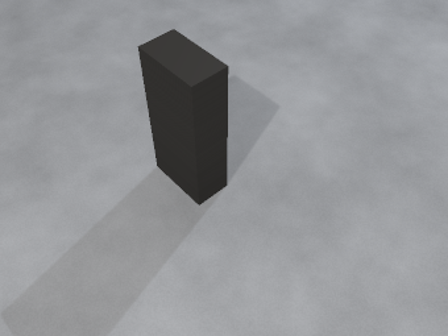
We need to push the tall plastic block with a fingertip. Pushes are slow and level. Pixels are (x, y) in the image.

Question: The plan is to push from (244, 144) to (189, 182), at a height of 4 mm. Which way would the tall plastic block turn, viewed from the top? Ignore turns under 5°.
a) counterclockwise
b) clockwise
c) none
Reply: b
